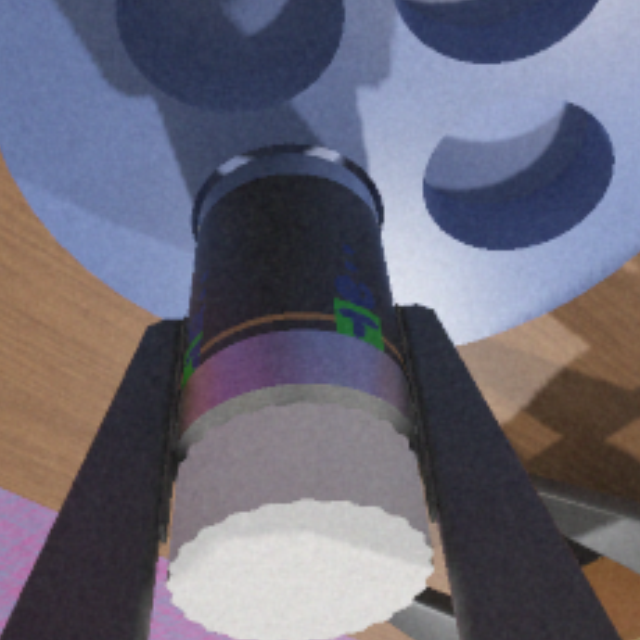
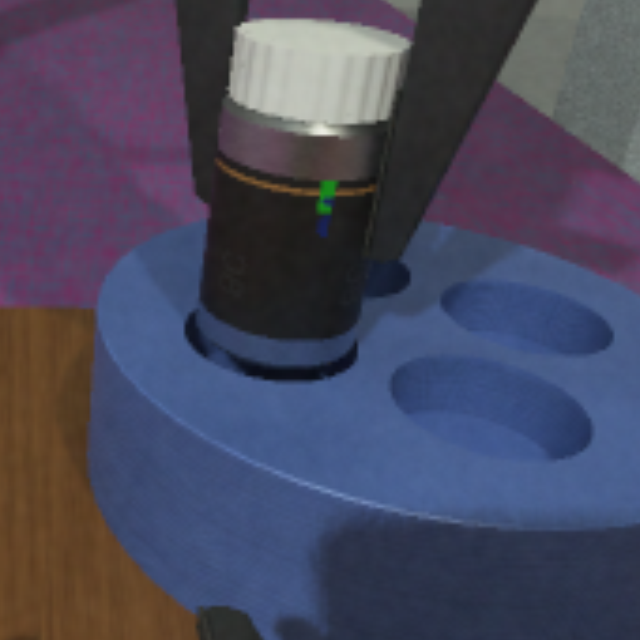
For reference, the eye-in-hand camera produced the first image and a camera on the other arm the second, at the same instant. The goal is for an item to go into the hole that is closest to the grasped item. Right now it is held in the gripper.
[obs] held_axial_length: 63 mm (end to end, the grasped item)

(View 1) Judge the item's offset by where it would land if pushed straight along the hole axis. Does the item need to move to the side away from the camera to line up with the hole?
Yes
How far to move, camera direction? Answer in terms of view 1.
1 mm away from the camera.
